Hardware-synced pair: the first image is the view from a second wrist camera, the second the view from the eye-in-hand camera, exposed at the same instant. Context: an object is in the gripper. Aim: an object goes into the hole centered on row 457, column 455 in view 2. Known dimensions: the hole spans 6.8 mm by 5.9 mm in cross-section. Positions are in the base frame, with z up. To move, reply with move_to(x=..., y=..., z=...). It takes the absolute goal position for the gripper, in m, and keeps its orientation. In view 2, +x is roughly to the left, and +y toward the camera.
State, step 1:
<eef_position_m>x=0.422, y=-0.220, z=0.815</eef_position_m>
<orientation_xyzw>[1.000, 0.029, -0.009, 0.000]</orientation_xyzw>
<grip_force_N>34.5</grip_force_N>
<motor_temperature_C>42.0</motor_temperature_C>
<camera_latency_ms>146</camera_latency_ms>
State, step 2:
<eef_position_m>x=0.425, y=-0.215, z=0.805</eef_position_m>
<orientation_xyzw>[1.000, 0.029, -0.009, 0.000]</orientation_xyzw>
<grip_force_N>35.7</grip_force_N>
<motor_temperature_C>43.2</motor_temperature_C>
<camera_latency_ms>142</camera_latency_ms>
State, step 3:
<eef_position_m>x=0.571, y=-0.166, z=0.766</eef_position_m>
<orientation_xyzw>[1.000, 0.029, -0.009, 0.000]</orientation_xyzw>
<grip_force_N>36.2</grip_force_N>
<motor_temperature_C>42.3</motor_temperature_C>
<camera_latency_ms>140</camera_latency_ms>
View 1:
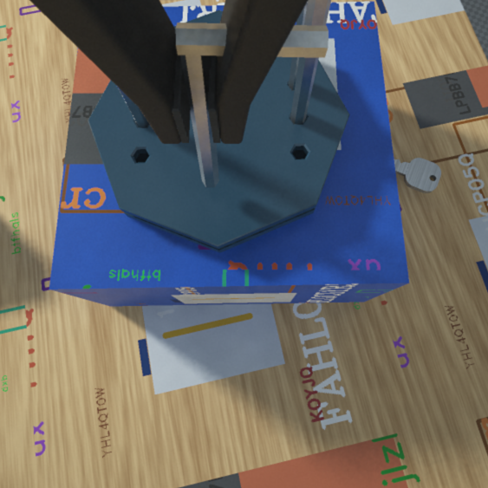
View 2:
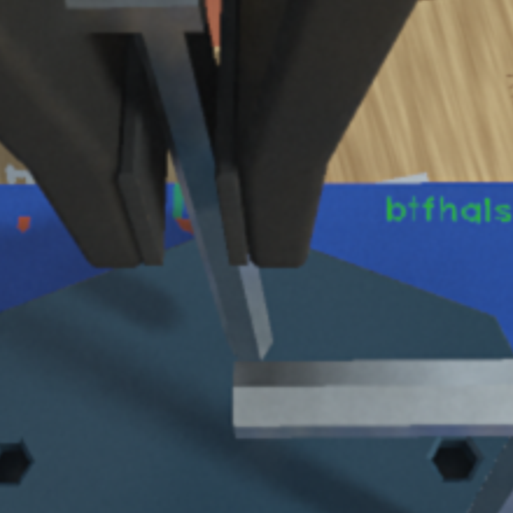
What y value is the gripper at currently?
-0.166
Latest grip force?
36.2 N
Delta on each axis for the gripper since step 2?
x=0.146, y=0.049, z=-0.039
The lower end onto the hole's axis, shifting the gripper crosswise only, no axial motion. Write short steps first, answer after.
Now at x=0.571, y=-0.166, z=0.766
Move by x=-0.030, y=0.013, z=0.000
x: 0.571 - 0.030 = 0.541
y: -0.166 + 0.013 = -0.153
z: 0.766 + 0.000 = 0.766
So: move_to(x=0.541, y=-0.153, z=0.766)
